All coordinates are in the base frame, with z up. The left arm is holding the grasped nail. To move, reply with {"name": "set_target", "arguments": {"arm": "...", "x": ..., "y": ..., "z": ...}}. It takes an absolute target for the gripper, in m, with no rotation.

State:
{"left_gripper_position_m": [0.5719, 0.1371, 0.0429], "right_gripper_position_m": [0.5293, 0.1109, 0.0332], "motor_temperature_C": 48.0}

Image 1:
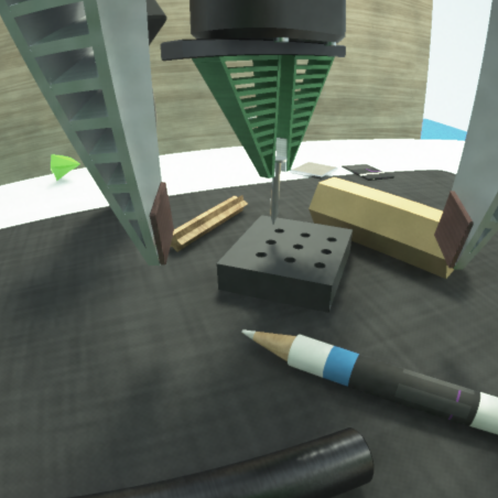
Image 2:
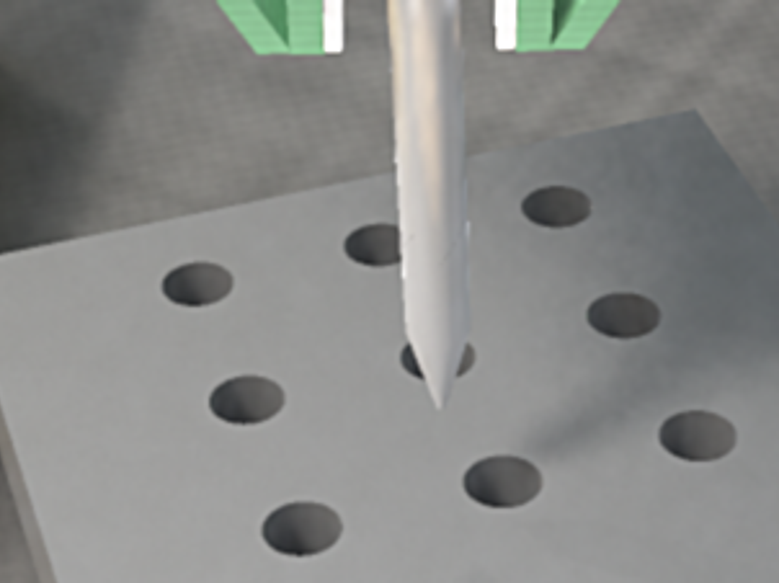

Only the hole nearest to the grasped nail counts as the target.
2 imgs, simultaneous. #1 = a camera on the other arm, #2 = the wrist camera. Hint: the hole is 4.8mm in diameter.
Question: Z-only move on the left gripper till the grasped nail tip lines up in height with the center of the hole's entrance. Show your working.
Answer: Now at [0.5719, 0.1371, 0.0429]
Move by [0.0000, 0.0000, -0.0069]
x: 0.5719 + 0.0000 = 0.5719
y: 0.1371 + 0.0000 = 0.1371
z: 0.0429 - 0.0069 = 0.0360
Answer: {"name": "set_target", "arguments": {"arm": "left", "x": 0.5719, "y": 0.1371, "z": 0.0360}}

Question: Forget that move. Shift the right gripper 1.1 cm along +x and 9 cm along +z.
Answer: {"name": "set_target", "arguments": {"arm": "right", "x": 0.5403, "y": 0.1109, "z": 0.1232}}
